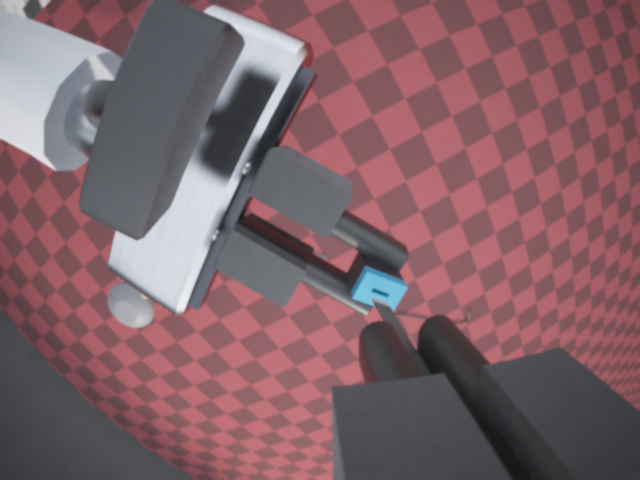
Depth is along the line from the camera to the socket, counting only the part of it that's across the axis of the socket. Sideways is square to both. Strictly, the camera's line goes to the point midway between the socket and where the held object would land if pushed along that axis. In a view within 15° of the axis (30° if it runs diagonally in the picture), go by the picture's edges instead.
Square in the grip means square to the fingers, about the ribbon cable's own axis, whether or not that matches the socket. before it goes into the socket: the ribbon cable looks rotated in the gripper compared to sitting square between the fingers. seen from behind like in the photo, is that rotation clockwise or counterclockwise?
clockwise
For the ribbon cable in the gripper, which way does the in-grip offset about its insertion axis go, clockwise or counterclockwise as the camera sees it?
clockwise
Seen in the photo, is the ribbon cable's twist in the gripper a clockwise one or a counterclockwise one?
It's a clockwise twist.
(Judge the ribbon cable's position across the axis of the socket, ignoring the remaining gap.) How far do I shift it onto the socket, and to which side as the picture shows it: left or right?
1.4 mm to the right
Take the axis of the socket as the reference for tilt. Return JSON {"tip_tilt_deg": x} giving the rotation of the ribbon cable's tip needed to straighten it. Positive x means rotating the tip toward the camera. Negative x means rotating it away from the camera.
{"tip_tilt_deg": 8.5}
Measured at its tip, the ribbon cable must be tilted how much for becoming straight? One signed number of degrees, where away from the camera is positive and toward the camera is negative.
-8.5°
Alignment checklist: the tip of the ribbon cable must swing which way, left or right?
right
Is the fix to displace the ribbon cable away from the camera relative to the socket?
Yes
